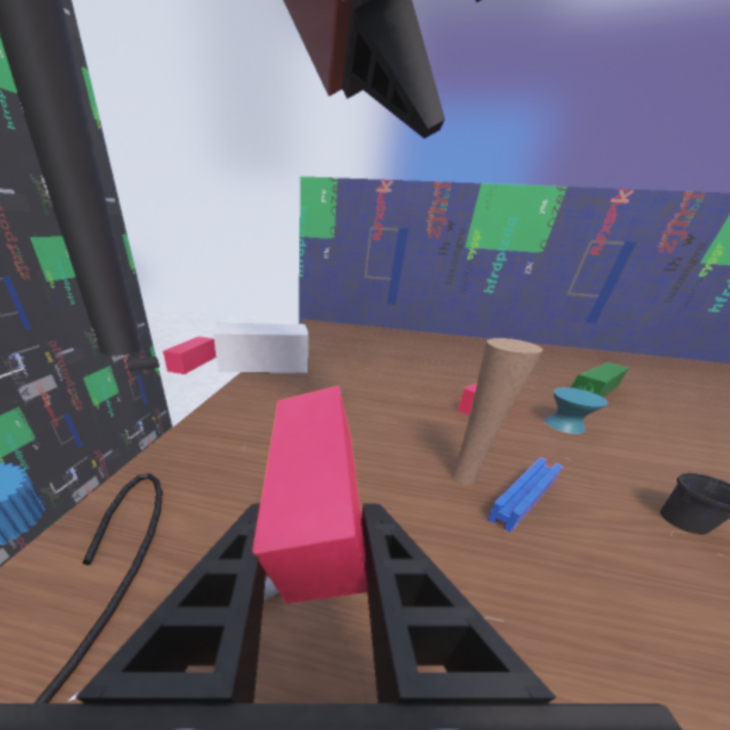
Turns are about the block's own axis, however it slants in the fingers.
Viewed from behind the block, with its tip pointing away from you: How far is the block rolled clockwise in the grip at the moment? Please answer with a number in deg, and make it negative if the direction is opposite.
-14.9
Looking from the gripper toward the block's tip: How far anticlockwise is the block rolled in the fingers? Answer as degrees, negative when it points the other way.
14.9
